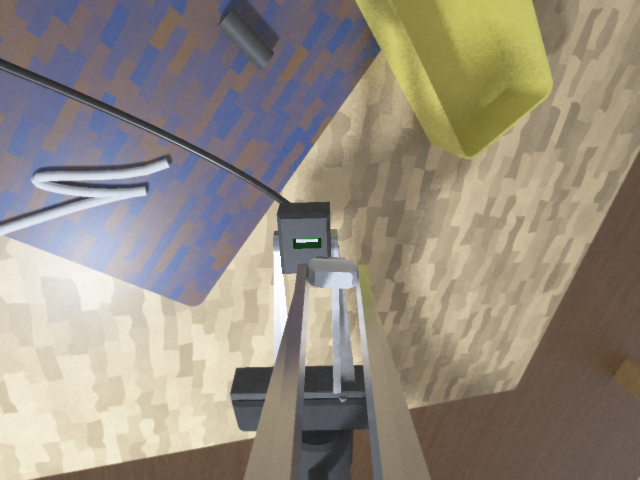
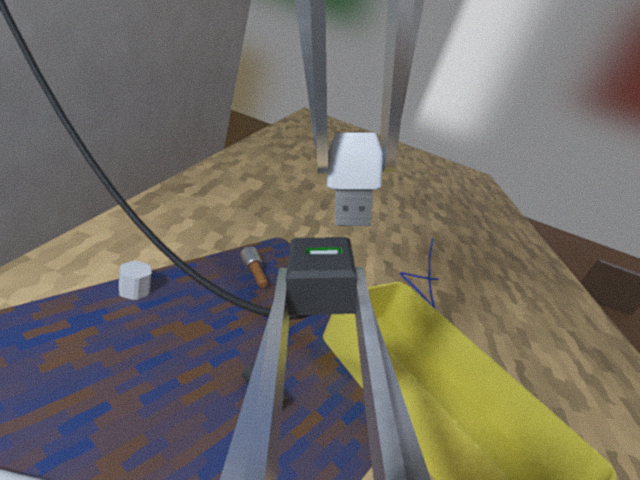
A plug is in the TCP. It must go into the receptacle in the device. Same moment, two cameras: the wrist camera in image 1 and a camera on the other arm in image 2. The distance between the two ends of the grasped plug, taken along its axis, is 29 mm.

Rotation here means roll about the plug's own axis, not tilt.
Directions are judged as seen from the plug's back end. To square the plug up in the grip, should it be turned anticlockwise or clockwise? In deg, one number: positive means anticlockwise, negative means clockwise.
3.9
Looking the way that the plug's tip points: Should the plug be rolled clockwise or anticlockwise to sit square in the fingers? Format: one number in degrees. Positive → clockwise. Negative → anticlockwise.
-3.9
